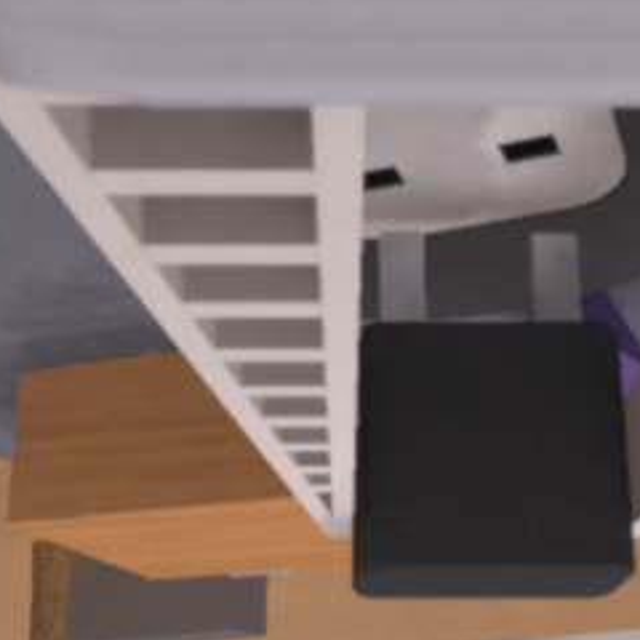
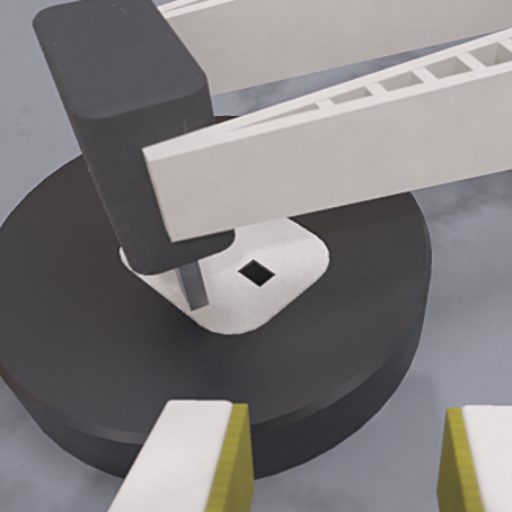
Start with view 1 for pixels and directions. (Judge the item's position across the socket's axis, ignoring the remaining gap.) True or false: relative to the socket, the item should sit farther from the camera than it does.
False
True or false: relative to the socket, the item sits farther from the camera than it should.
True
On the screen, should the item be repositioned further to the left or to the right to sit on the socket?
It should be repositioned further to the left.
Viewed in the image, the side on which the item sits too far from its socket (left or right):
Right
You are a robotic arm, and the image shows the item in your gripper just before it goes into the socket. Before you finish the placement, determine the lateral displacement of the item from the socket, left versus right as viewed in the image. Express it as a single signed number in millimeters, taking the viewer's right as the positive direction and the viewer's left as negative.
+3.3 mm
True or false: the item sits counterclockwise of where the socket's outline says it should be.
False.
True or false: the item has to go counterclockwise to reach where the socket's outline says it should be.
True.
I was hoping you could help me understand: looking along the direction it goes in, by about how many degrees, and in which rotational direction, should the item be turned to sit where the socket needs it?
21° counterclockwise
